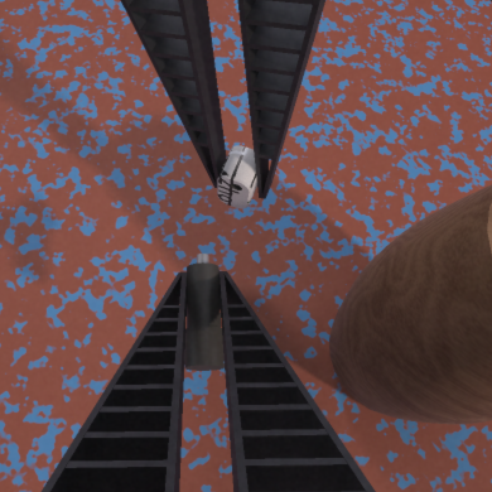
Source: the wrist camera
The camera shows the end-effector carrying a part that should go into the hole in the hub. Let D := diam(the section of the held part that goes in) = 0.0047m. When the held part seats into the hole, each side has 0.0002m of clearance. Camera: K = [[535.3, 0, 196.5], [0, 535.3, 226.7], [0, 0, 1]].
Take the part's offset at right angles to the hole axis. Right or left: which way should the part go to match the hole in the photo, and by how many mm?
Right, 1.8 mm

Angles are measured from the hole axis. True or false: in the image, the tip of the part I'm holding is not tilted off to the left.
False

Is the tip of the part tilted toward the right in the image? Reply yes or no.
no

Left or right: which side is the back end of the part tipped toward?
Right

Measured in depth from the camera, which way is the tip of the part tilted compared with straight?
Away from the camera

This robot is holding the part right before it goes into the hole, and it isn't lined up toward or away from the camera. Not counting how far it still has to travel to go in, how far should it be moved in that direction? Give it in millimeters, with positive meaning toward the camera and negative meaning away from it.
-5.7 mm
